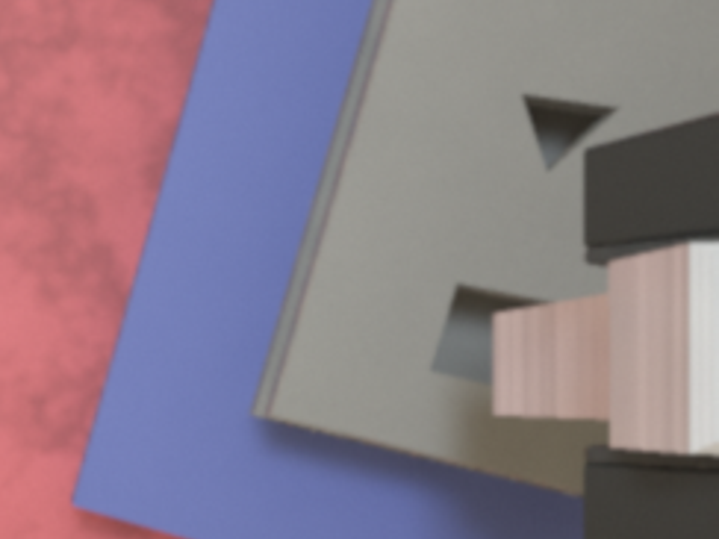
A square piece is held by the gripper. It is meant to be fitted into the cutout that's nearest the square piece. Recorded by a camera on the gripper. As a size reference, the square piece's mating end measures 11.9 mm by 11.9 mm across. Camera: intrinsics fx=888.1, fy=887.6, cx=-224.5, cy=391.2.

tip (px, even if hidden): (551, 364)
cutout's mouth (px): (495, 338)
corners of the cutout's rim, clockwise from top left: (456, 283), (563, 304), (534, 394), (429, 371)
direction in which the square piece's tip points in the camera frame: [0.27, 0.01, 0.96]
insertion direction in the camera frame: [0.28, 0.00, 0.96]
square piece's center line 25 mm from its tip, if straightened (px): (707, 355)
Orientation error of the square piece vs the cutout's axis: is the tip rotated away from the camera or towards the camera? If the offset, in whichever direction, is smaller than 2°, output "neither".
neither
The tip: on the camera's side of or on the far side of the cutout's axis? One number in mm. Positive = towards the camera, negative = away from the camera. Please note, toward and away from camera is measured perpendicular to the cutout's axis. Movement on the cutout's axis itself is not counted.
+4.1
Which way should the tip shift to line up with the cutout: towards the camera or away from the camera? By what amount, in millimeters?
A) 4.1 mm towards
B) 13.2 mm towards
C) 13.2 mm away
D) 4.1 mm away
D
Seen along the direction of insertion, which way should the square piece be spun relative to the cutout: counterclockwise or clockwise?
It should be spun clockwise.
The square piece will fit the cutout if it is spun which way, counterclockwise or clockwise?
clockwise
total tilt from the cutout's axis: 0°
